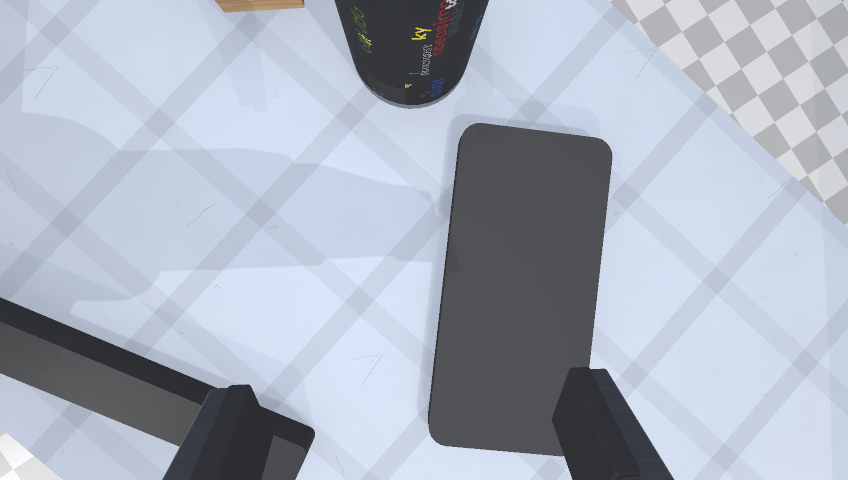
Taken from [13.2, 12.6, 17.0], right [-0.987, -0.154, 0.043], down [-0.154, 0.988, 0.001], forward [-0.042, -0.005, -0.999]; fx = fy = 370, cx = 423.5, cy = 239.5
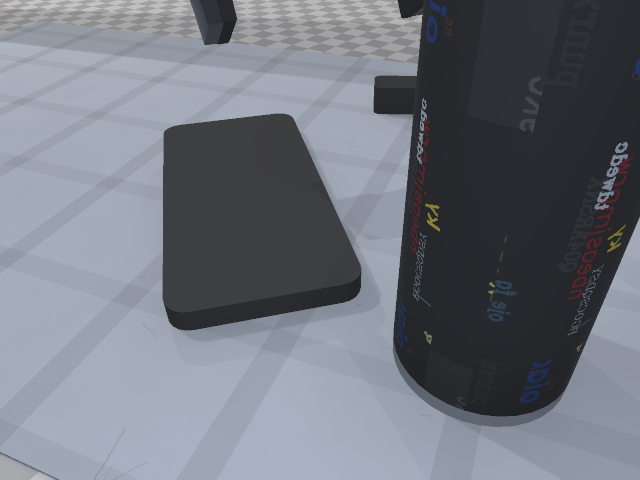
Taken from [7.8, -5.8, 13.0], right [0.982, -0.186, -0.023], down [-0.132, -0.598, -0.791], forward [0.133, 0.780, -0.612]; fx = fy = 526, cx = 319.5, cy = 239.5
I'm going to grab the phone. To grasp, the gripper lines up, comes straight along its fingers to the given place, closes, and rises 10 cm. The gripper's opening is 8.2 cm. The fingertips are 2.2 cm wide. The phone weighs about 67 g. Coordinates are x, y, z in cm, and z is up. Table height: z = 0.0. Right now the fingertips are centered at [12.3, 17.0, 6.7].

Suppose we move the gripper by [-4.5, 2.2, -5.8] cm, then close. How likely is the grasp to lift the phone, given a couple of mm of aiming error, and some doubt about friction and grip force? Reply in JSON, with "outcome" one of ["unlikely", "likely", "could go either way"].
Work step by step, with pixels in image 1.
Open fingertips: [412, 414] and [597, 403]
Their height above the table: 1.0 cm
Way in: clear.
The fingers overlap it by 0.6 cm from their tips.
Width at the pads: 6.9 cm
Once gripped, the pads press on it about 10° from head-on.
Weight: about 67 g
Center of mass: [518, 289]
The pads can hold that.
Answer: {"outcome": "likely"}

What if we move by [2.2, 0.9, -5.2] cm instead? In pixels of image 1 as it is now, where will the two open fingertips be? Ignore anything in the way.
[257, 365] and [455, 355]

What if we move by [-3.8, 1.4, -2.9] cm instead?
[397, 426] and [622, 413]

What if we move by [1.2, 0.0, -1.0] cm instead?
[235, 388] and [506, 375]

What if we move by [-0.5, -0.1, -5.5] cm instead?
[327, 350] and [518, 341]

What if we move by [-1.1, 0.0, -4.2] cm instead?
[334, 364] and [543, 354]

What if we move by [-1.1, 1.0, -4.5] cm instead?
[330, 386] and [535, 376]

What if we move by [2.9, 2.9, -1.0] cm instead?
[163, 478] and [439, 461]

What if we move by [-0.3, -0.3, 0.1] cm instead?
[276, 403] and [574, 387]
